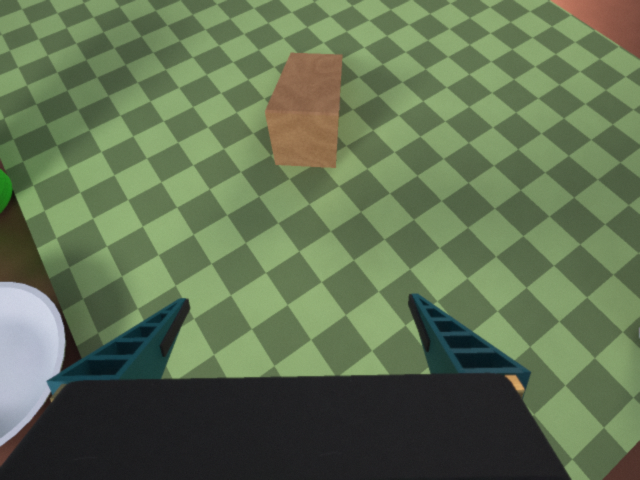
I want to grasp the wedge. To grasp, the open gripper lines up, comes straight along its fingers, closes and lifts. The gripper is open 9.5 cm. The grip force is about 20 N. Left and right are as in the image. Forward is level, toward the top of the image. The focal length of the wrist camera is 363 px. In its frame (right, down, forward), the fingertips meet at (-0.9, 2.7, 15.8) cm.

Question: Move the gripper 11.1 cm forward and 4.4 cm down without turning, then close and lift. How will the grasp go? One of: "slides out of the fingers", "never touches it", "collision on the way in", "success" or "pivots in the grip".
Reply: success

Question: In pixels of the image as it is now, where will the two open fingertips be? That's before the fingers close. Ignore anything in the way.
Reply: (236, 157) and (378, 154)

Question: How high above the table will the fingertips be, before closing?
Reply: 0.4 cm

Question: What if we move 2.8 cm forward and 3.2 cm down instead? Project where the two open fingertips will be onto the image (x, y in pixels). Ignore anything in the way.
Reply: (217, 267) and (390, 264)

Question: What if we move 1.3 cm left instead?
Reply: (159, 303) and (378, 299)

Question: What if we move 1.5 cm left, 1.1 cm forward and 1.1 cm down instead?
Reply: (169, 286) and (369, 282)

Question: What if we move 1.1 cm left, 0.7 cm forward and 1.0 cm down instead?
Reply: (175, 293) and (378, 289)

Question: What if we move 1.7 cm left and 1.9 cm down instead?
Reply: (168, 313) and (365, 309)
